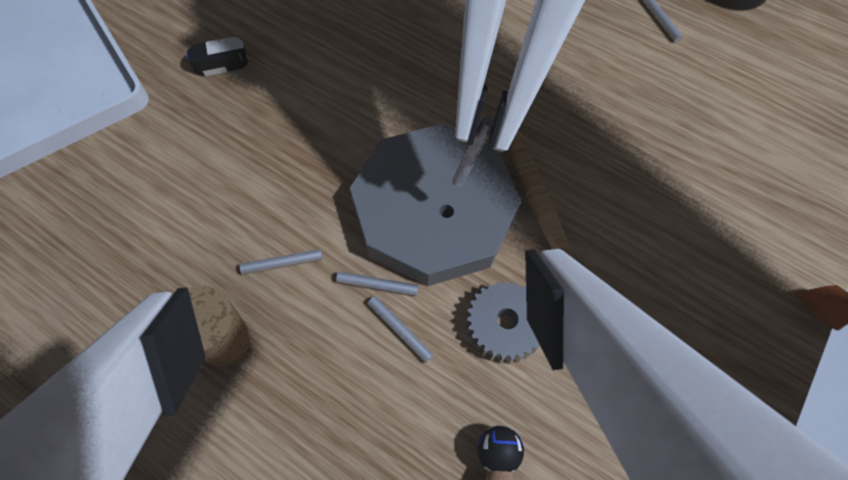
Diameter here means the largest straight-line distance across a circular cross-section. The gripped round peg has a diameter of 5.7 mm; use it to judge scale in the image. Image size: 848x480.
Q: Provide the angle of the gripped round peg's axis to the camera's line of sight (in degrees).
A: 42
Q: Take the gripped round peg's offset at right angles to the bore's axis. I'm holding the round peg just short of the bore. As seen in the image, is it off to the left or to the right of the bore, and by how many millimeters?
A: To the right, 3.7 mm
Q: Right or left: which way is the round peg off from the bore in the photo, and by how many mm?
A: Right, 3.7 mm
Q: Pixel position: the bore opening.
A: (446, 211)
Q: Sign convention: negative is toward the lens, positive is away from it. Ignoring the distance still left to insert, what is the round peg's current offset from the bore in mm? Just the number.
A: 2.6
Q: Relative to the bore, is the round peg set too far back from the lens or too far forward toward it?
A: Too far back from the lens, 2.6 mm.
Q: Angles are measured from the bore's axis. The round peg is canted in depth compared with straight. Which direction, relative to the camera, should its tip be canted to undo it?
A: Away from the camera
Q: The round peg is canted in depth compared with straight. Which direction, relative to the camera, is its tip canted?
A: Toward the camera
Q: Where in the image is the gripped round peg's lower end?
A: (457, 182)
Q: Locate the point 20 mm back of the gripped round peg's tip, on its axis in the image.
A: (471, 154)
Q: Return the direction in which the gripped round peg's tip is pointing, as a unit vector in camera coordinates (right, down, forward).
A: [-0.26, 0.52, 0.81]
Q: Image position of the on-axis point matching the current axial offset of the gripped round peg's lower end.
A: (449, 186)
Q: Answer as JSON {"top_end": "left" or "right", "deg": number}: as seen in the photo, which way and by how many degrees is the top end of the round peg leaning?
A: {"top_end": "right", "deg": 14}
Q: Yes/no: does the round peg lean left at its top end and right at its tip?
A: no
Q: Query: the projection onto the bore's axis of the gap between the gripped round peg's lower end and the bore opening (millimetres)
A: 25.4
